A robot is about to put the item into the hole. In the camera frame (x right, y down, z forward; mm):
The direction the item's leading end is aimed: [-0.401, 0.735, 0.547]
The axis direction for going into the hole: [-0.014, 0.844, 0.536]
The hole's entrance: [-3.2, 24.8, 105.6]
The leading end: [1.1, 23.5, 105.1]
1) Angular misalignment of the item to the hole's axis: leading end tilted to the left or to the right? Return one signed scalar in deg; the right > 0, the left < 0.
-23

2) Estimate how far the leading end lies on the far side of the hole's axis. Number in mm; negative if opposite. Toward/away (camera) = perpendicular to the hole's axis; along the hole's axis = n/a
0.3

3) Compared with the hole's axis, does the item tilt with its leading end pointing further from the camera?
yes

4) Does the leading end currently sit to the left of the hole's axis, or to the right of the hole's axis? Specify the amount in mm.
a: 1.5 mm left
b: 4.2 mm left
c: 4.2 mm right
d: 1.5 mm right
c
